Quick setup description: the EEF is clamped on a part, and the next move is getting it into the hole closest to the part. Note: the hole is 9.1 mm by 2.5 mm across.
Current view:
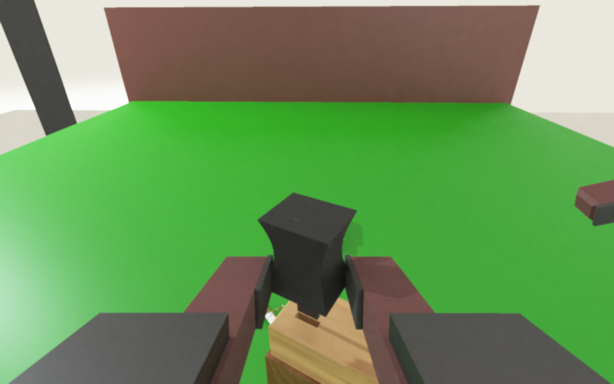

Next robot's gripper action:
It's lined up and straight, so push it straight in.
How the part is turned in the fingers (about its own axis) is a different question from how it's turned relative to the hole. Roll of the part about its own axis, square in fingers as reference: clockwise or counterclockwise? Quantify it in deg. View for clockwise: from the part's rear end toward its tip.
Clockwise, 30 degrees
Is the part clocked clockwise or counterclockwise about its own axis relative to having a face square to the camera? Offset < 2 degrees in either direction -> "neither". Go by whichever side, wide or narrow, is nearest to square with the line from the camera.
Clockwise
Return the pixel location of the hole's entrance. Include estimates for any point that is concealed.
(307, 319)
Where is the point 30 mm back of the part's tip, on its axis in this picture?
(308, 243)
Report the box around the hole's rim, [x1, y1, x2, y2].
[294, 311, 320, 327]
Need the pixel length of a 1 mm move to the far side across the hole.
2.4
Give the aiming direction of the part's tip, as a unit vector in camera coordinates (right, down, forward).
[0.00, 0.88, 0.47]
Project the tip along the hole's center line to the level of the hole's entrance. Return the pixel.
(308, 320)
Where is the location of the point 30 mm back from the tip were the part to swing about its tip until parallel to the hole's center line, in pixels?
(308, 243)
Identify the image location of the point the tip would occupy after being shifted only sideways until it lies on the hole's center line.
(307, 313)
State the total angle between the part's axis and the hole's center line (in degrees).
0 degrees
